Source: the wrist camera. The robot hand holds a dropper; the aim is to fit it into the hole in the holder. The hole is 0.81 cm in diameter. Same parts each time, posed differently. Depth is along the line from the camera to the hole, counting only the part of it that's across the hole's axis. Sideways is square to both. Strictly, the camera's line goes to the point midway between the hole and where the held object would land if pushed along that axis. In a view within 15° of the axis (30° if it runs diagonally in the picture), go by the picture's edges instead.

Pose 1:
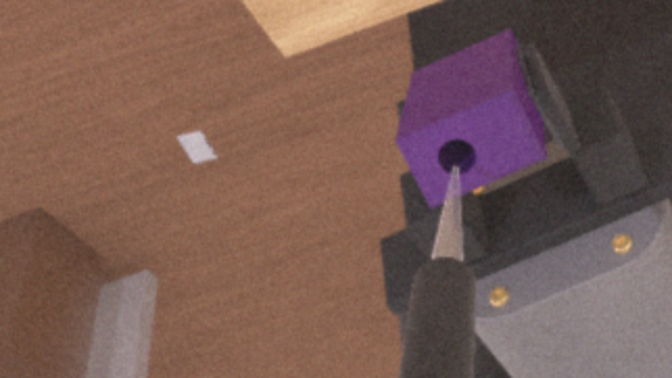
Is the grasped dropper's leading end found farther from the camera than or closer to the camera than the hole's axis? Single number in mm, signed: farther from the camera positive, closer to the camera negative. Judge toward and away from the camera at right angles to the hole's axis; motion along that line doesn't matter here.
0.0
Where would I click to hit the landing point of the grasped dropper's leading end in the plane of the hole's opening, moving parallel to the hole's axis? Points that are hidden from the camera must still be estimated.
(457, 157)

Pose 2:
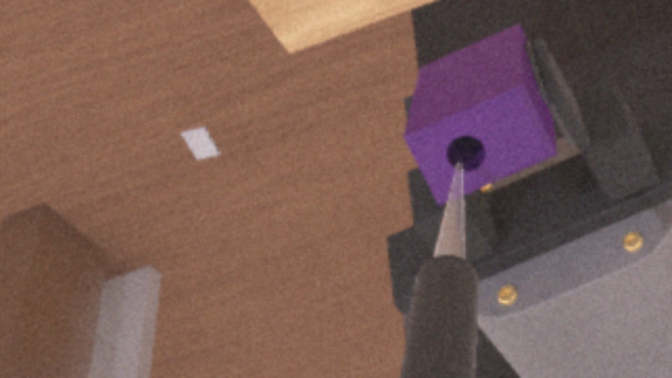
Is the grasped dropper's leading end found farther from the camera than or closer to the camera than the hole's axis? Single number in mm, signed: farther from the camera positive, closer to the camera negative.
1.4
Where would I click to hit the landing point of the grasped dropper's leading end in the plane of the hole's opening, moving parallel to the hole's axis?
(460, 159)

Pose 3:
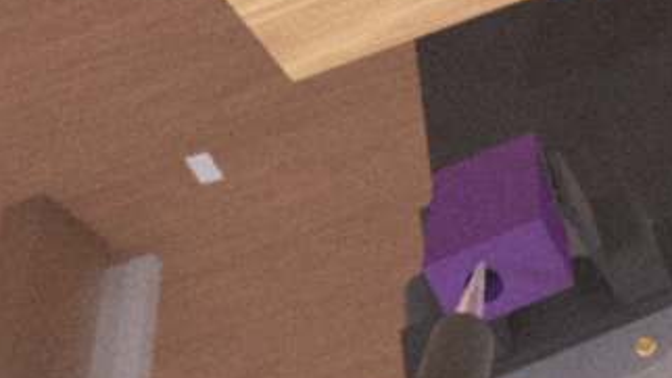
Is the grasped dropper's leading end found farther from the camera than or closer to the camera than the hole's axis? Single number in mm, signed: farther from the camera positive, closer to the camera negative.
-5.2
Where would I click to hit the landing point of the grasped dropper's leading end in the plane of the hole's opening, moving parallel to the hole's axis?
(481, 263)

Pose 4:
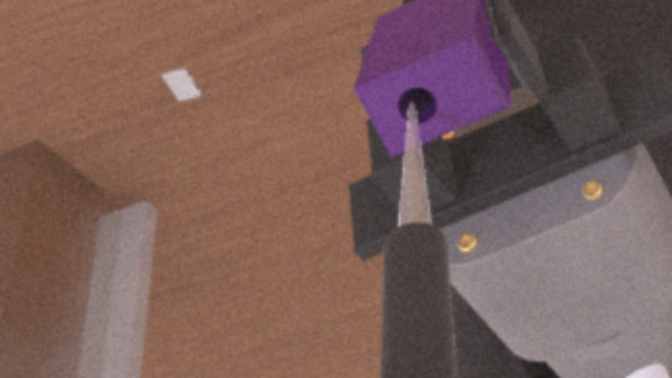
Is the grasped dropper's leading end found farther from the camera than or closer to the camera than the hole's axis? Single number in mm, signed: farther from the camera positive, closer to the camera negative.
-1.5
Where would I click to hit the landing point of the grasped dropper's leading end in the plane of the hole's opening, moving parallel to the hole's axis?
(413, 98)

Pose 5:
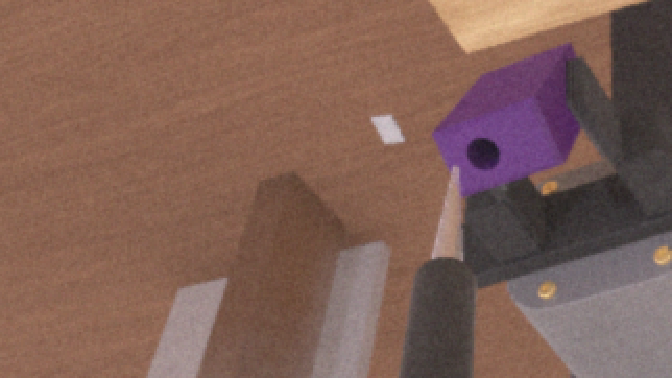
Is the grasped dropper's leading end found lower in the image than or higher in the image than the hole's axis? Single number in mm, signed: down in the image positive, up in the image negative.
-8.1
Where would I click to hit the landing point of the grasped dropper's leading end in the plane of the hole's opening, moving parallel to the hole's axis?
(490, 121)

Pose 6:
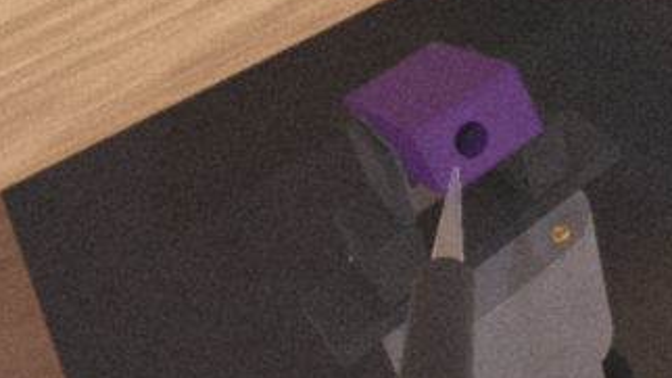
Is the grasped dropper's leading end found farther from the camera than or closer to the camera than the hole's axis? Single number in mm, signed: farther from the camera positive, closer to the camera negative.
-3.8
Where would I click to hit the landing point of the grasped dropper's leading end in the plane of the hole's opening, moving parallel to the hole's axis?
(442, 161)

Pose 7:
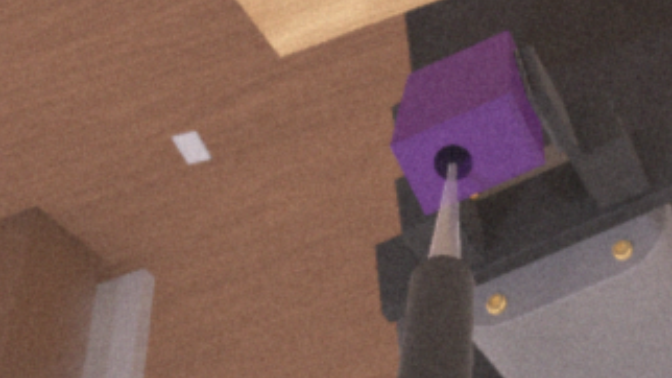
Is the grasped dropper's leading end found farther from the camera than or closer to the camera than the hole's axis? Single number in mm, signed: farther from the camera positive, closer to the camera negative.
0.5
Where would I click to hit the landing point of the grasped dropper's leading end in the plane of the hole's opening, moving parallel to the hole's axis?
(452, 165)

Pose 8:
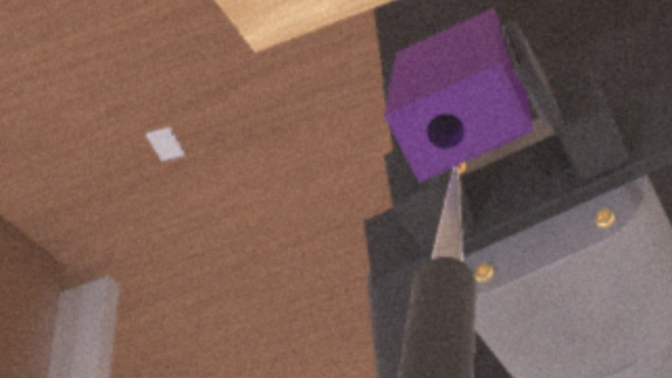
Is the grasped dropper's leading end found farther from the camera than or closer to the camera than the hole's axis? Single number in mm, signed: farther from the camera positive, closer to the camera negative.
4.0
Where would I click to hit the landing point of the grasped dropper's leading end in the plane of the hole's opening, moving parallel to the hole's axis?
(456, 148)
